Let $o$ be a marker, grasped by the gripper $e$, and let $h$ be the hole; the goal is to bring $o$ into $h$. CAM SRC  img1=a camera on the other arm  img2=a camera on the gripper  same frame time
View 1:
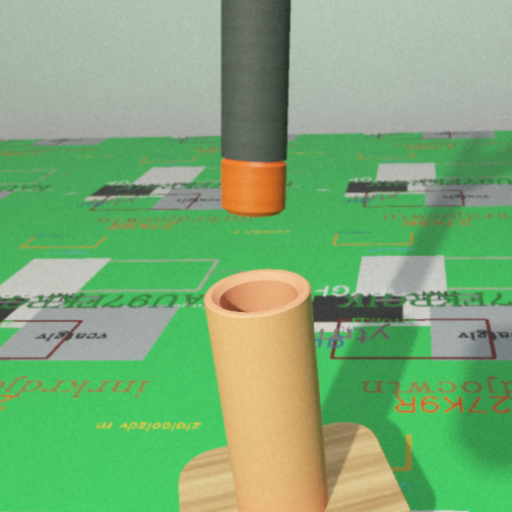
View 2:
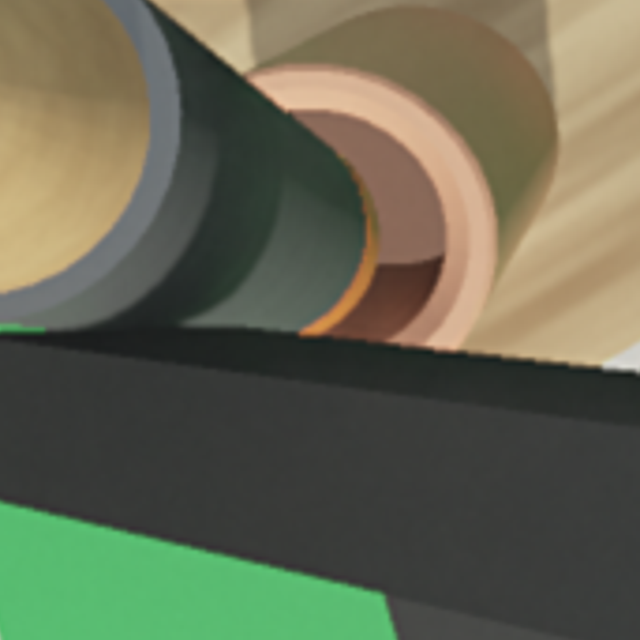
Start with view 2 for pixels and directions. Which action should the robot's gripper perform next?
Tilt the marker's rear end 2 degrees left and 10 degrees down in the image, pivoting on its leading end. Move the marker 2.2 mm down in the image. Then push it straight in.
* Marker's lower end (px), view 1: (253,211)
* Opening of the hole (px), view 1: (257,290)
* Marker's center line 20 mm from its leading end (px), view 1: (254,105)
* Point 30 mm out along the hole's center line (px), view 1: (239,144)
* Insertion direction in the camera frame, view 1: [0.03, 0.90, 0.43]
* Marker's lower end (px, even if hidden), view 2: (264,236)
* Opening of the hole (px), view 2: (307,237)
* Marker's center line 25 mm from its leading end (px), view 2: (211,215)
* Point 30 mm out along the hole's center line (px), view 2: (226,313)
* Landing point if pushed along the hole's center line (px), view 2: (305,201)
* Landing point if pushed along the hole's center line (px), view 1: (262,285)
